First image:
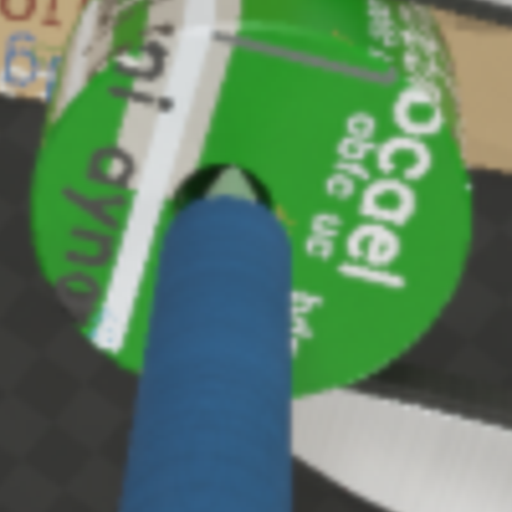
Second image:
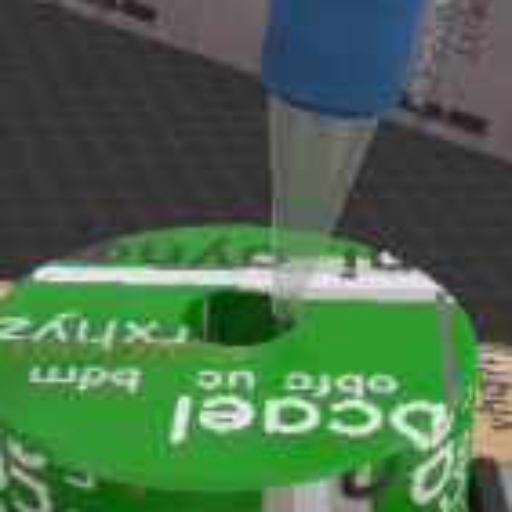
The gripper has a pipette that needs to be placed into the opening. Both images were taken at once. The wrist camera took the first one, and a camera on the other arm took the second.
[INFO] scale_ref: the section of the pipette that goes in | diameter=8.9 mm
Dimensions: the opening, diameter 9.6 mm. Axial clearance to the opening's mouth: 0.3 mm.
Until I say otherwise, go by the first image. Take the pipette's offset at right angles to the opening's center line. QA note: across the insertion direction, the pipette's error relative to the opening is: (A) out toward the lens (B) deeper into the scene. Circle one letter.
A

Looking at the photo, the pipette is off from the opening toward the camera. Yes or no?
Yes

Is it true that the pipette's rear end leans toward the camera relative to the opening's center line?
Yes

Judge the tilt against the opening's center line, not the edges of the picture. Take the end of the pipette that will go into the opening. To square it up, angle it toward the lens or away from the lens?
Toward the lens

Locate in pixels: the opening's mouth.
[222, 208]

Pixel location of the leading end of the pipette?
[232, 176]

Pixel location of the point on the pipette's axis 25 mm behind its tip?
[224, 278]

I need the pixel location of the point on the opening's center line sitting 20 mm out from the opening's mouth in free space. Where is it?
[213, 326]

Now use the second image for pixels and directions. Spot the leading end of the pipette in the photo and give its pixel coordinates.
[283, 315]

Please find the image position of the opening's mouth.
[238, 316]

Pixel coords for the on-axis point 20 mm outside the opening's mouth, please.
[235, 91]

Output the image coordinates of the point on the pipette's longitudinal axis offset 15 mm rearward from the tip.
[316, 149]

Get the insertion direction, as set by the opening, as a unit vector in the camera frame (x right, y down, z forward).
[0.01, 0.87, 0.50]

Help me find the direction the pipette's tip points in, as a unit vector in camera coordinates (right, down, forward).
[-0.16, 0.87, 0.46]

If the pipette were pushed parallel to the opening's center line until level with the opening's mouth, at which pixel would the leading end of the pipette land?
[283, 318]

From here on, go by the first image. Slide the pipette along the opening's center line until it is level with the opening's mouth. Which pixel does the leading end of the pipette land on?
[232, 174]

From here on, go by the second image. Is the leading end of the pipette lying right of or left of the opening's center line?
Right

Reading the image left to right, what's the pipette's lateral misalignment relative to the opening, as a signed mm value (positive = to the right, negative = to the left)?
+4 mm
